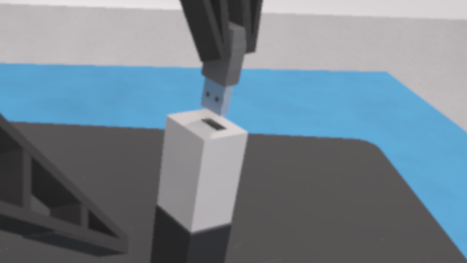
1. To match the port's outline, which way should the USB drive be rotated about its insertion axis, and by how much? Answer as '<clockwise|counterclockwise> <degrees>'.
clockwise 8
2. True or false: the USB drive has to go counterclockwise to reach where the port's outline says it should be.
False.
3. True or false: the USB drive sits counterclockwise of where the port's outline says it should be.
True.
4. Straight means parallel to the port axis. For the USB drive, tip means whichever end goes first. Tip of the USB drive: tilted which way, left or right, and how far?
2° to the left
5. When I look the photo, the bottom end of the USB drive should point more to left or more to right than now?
right
